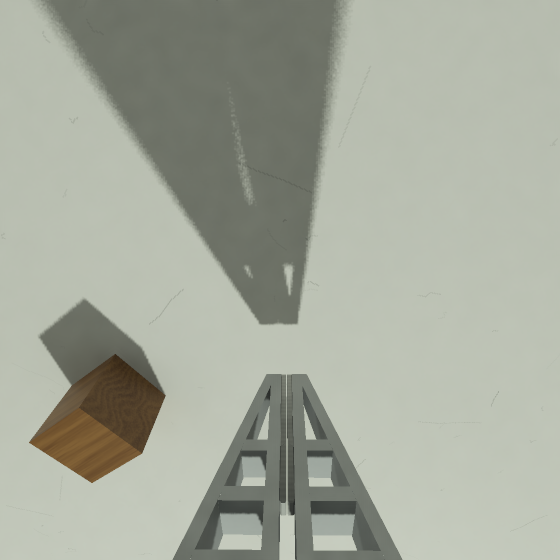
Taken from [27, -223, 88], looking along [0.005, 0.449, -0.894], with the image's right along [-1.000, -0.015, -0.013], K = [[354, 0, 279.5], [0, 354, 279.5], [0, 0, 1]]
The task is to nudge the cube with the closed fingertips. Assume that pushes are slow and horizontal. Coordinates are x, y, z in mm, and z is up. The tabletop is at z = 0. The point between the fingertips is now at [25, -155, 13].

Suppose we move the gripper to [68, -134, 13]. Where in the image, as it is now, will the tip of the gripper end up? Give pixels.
[141, 429]

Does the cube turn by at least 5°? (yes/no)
yes
